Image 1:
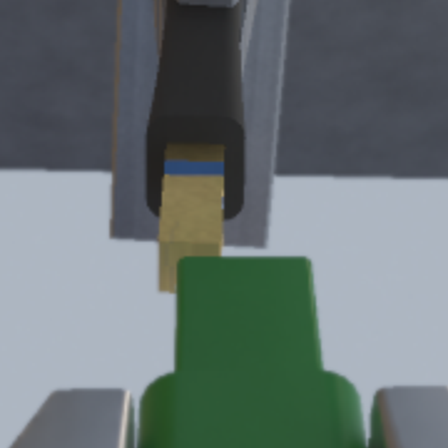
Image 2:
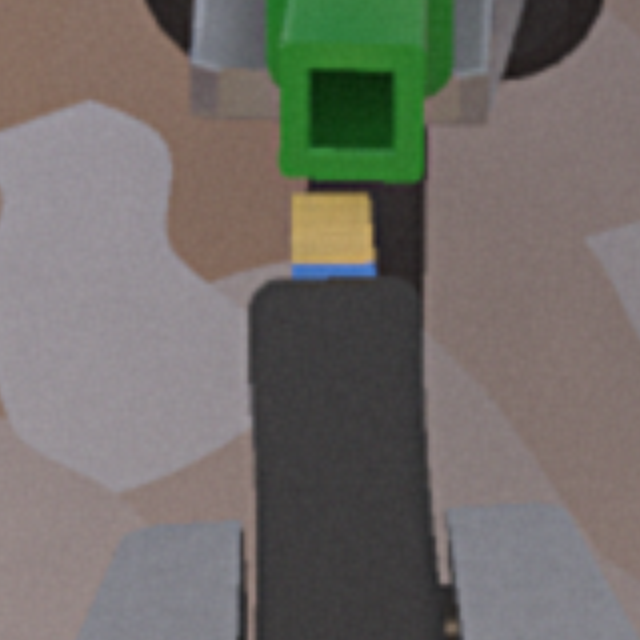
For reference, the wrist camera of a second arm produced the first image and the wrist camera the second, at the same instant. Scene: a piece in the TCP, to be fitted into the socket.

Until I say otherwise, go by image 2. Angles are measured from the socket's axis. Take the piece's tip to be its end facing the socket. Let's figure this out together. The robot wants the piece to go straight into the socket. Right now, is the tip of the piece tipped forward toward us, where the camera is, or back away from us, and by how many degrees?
Back away from us, 2 degrees.

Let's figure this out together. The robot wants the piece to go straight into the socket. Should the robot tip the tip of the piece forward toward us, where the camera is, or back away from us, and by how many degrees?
Forward toward us, 2 degrees.

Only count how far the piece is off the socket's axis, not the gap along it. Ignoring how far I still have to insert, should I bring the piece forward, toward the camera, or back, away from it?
I should bring it forward.

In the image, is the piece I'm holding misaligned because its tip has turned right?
No

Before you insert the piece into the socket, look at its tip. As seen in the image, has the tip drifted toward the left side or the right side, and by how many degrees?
The left side, 3 degrees

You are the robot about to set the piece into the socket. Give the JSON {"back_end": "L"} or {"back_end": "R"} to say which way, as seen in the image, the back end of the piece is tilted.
{"back_end": "R"}
